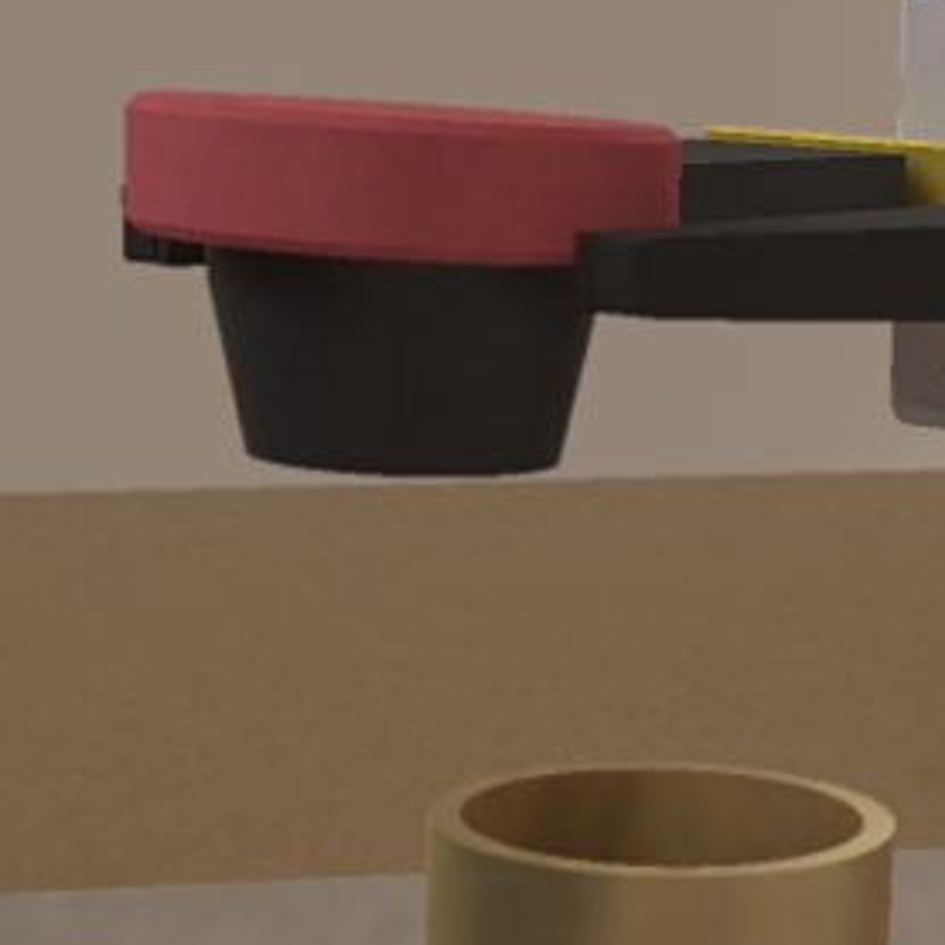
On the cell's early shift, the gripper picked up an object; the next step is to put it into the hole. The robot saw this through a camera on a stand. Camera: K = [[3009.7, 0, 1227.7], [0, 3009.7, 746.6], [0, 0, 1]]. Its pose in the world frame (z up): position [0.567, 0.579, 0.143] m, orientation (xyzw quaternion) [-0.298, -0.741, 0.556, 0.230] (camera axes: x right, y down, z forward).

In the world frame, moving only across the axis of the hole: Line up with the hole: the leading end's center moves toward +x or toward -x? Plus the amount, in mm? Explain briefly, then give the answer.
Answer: Move to the right ≈ 20.8 mm, along [-0.85, 0.53, -0.08]
Move away from the viewer ≈ -22.8 mm, along [-0.53, -0.85, -0.05]
x: 20.8 × -0.85 + -22.8 × -0.53 = -5.6 mm
Final answer: -x, 5.6 mm

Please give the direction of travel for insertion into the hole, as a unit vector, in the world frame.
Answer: [0.09, 0.00, -1.00]

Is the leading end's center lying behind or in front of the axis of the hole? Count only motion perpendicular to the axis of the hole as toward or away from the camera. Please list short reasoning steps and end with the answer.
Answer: Leading end at (404, 456), hole at (664, 815)
Gap along the axis ≈ 24.0 mm
Pushed straight in, it lands at (400, 742)
Its miss has a component of 67.1 px away from the viewer
Scale that way ≈ 2.94 px/mm
Offset = 67.1 / 2.94 = 22.8 mm
Final answer: Behind

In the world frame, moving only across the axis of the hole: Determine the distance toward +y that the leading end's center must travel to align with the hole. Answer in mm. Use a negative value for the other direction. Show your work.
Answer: Move to the right ≈ 20.8 mm, along [-0.85, 0.53, -0.08]
Move away from the viewer ≈ -22.8 mm, along [-0.53, -0.85, -0.05]
y: 20.8 × 0.53 + -22.8 × -0.85 = 30.4 mm
Final answer: 30.4

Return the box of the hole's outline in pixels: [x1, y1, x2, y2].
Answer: [461, 768, 864, 867]

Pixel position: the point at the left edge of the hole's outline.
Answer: (459, 811)

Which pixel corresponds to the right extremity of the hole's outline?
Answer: (863, 818)

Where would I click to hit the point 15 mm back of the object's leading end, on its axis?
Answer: (407, 270)

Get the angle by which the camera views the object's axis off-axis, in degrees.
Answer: 82°

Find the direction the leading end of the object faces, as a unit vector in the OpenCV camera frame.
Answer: [-0.07, 0.97, 0.22]
